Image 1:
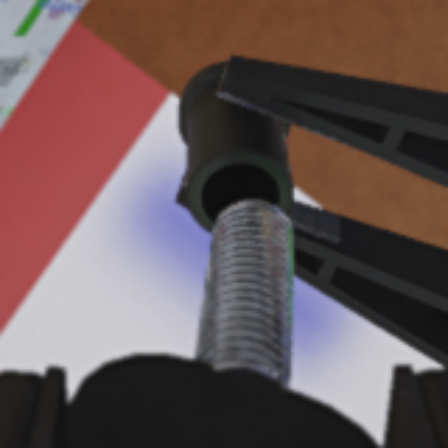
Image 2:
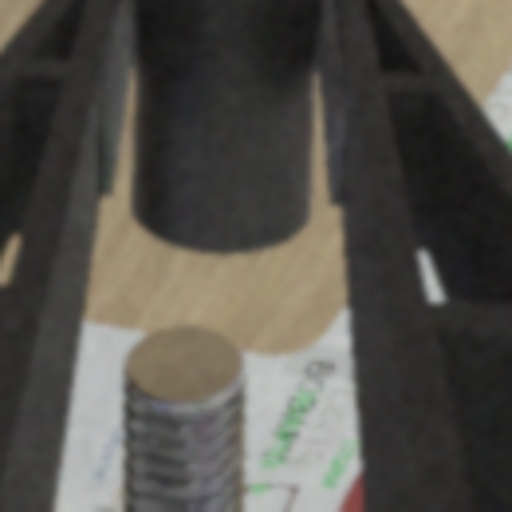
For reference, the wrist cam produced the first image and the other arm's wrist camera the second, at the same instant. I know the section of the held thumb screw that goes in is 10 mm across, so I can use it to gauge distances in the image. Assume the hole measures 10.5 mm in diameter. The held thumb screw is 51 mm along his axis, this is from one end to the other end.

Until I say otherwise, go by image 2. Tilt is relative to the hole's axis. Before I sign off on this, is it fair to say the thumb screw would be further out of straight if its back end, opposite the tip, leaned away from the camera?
Yes

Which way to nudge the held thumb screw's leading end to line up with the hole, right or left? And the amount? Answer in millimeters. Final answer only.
right, 2 mm

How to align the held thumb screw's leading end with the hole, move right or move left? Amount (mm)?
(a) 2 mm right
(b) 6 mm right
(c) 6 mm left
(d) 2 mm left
a

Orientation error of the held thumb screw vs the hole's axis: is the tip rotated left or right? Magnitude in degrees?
left, 1.4 degrees

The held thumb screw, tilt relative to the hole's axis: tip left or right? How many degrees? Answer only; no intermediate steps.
left, 1.4 degrees
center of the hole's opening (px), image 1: x=240, y=197
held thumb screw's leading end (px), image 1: x=253, y=233
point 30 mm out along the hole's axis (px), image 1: x=251, y=343
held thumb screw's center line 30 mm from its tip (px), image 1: x=239, y=401
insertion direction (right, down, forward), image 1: [0.00, -0.47, 0.88]
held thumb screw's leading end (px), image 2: x=184, y=362
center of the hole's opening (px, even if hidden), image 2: x=220, y=211
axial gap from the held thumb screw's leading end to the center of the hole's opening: 12 mm
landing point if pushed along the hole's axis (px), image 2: x=189, y=212
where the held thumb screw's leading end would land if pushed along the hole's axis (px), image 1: x=248, y=183
